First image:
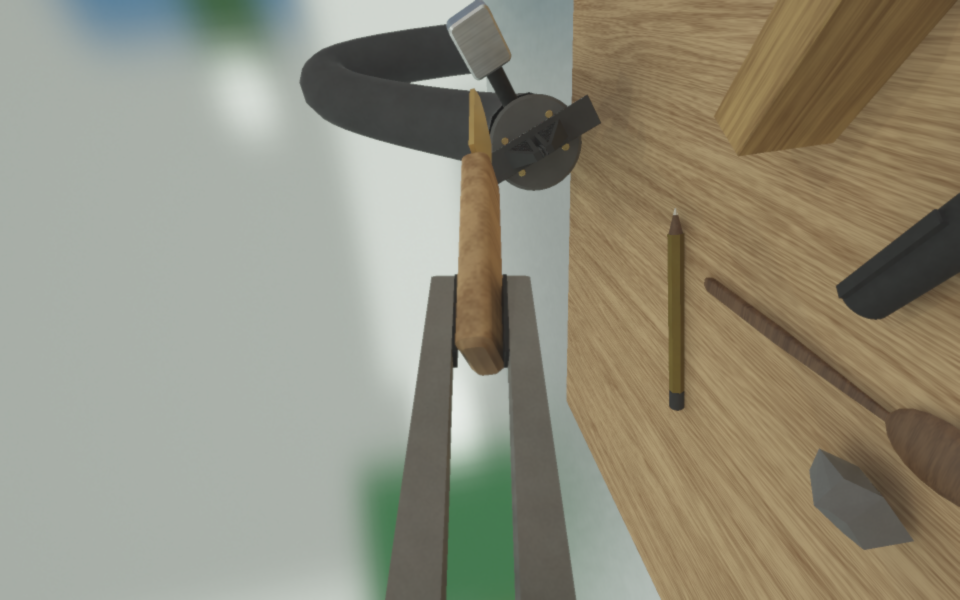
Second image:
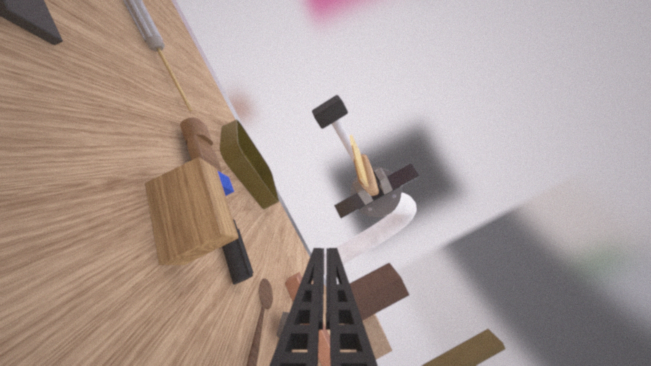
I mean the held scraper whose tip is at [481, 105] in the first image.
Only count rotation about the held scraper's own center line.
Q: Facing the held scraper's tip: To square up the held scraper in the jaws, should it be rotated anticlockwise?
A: yes

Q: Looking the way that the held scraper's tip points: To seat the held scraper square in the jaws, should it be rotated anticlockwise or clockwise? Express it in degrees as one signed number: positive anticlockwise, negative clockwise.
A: -15.2

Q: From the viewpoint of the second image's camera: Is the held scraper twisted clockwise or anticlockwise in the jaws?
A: clockwise
